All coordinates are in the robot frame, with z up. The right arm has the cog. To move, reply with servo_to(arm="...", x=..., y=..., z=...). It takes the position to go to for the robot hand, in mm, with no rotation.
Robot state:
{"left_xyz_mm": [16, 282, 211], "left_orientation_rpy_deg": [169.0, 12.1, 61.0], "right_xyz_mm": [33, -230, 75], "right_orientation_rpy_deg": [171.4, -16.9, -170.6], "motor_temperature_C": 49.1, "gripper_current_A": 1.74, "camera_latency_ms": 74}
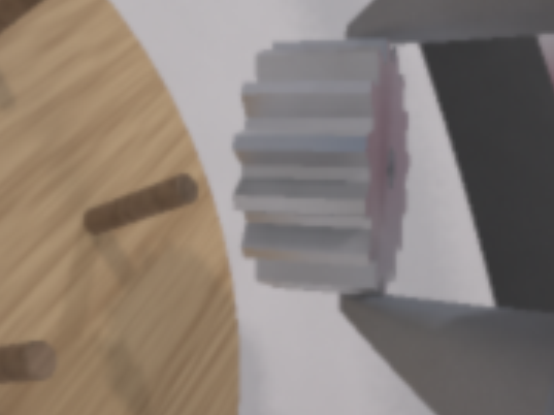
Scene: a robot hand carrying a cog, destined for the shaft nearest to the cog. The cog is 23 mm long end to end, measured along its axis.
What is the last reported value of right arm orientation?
[171.4, -16.9, -170.6]
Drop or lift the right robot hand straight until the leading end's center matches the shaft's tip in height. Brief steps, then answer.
Now at [33, -230, 75]
Move by [0, 0, -23]
x: 33 + 0 = 33
y: -230 + 0 = -230
z: 75 - 23 = 52
Final answer: servo_to(arm="right", x=33, y=-230, z=52)
